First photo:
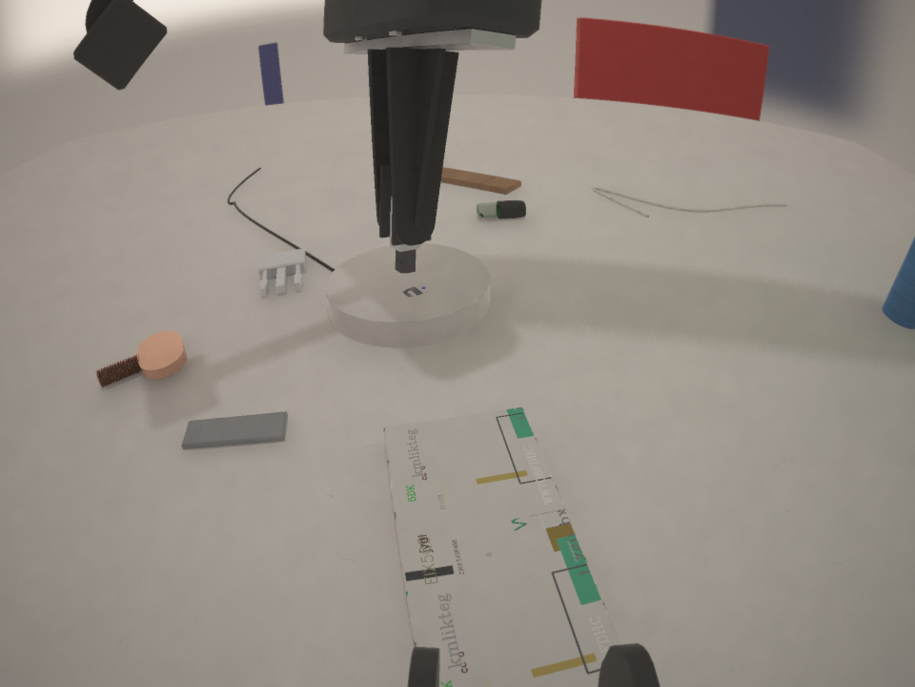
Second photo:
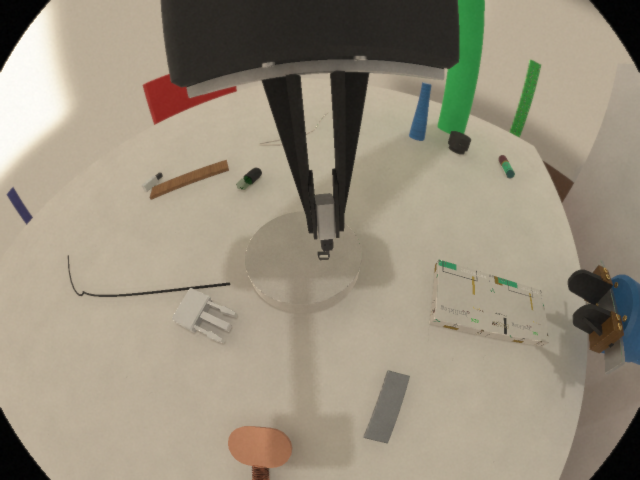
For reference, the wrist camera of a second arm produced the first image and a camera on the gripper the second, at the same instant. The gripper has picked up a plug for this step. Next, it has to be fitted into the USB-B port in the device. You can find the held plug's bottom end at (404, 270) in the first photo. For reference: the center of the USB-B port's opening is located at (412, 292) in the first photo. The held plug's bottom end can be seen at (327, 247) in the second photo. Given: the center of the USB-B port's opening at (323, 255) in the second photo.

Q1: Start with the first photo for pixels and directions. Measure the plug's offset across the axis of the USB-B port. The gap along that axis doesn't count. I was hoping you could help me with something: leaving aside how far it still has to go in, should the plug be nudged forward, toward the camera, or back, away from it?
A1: back

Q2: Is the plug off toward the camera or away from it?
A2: toward

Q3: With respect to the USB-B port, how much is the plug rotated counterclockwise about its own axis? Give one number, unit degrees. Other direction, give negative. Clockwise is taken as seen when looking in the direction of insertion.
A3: 4

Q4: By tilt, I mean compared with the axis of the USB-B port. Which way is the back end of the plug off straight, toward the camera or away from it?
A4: Away from the camera, by 6°.

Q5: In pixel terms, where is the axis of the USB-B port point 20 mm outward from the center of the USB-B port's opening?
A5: (409, 256)

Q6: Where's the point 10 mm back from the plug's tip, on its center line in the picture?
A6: (405, 251)

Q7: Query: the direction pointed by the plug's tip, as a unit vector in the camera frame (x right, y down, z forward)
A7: [-0.06, 0.87, 0.48]

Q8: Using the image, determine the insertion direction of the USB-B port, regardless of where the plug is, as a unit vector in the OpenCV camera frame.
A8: [0.02, 0.81, 0.58]

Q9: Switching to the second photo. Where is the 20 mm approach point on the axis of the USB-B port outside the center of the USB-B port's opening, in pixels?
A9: (323, 237)

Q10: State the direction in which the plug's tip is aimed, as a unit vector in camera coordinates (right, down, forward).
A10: [0.07, 0.75, 0.65]

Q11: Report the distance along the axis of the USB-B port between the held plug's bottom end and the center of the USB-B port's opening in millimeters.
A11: 14.6 mm

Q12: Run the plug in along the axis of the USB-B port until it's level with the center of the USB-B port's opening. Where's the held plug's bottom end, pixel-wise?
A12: (327, 260)

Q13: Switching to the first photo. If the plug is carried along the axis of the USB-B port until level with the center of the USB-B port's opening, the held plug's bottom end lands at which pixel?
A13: (406, 296)
